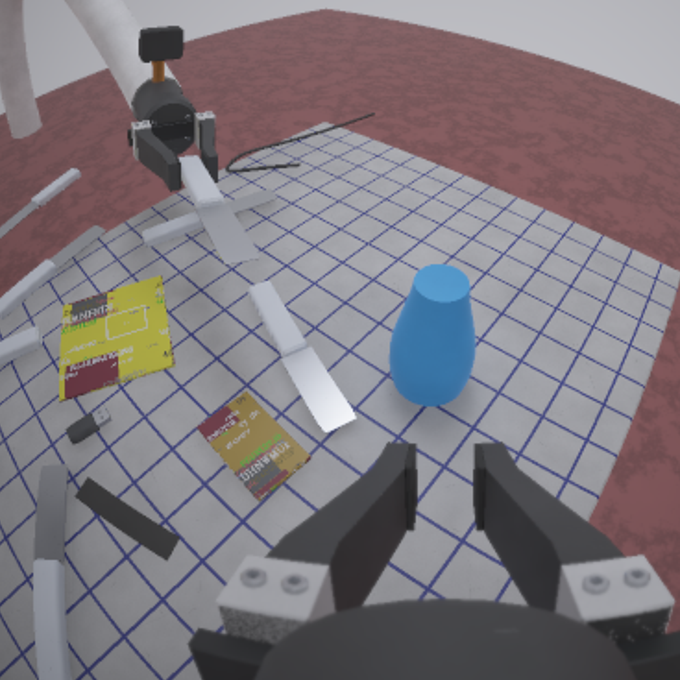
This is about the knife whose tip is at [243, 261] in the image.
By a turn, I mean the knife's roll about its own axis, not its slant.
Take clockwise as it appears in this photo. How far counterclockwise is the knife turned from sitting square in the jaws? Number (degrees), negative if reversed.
-4.3
